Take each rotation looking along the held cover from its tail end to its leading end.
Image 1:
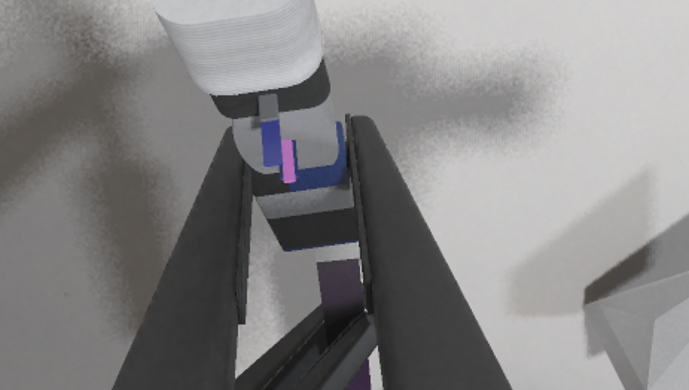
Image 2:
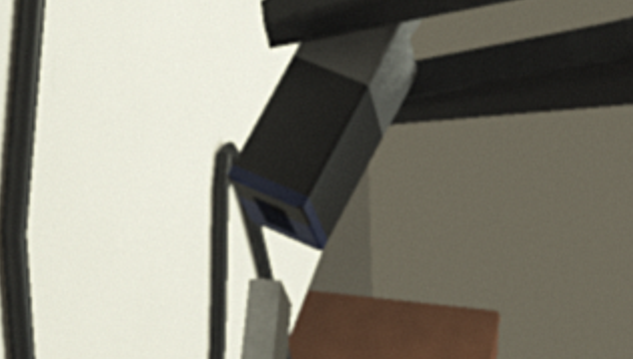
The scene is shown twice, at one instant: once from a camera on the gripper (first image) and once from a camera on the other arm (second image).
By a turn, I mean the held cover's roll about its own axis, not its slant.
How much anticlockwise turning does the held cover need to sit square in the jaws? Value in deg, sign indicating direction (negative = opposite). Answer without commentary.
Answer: -2
